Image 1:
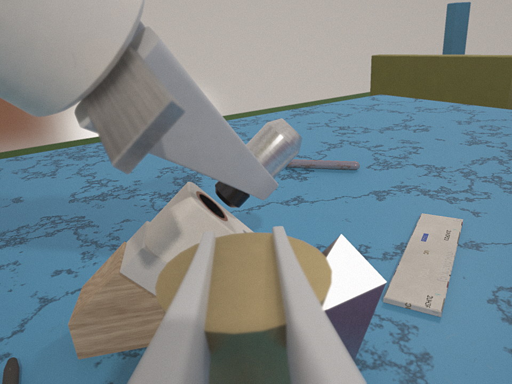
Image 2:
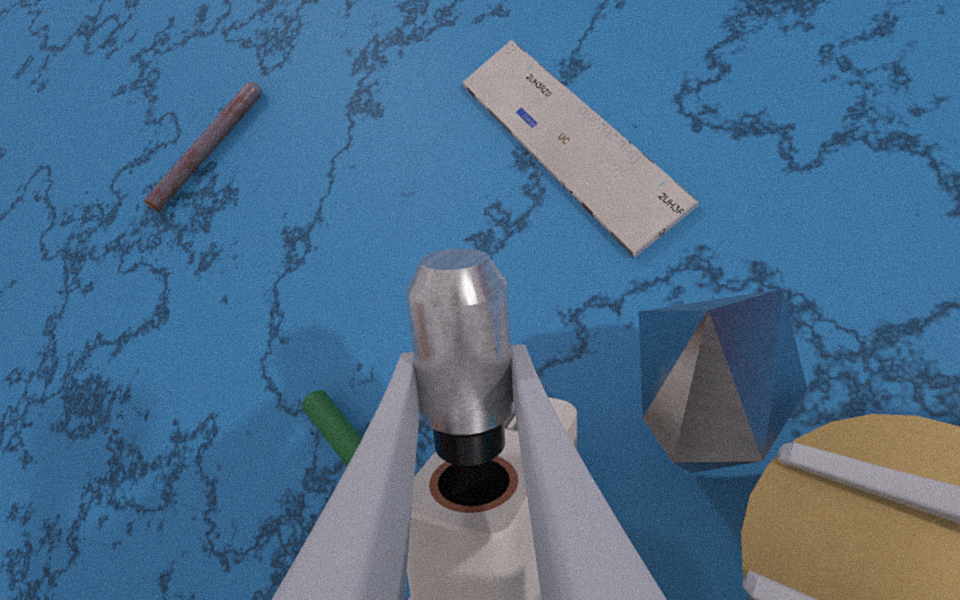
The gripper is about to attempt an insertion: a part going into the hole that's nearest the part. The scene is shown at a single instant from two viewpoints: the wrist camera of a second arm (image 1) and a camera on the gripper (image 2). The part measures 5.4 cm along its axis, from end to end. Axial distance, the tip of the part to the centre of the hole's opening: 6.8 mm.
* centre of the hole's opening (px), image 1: (212, 206)
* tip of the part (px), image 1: (224, 199)
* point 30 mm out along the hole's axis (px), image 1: (249, 167)
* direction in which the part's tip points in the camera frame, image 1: [-0.69, 0.71, 0.13]
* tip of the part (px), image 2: (470, 451)
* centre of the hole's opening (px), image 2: (473, 480)
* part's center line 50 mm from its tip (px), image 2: (455, 275)
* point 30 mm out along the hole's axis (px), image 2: (465, 382)
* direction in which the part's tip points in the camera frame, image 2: [0.06, 0.92, 0.38]
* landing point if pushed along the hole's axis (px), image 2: (472, 472)
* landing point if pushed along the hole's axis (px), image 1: (215, 208)
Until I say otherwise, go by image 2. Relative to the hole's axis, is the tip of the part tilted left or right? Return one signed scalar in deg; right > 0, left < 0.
0
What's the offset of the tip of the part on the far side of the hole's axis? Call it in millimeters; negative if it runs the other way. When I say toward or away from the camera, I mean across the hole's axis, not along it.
+3
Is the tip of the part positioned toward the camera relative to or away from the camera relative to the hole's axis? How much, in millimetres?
away, 3 mm
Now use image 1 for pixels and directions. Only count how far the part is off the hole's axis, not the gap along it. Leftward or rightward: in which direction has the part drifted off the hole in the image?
Rightward
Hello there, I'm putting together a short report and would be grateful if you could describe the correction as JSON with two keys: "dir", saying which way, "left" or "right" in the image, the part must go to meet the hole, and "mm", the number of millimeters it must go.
{"dir": "left", "mm": 2}
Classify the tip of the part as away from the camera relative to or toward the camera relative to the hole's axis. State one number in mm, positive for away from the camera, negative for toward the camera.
+3
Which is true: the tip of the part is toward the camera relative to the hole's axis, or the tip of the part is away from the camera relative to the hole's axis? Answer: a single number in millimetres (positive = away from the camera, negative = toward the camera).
+3
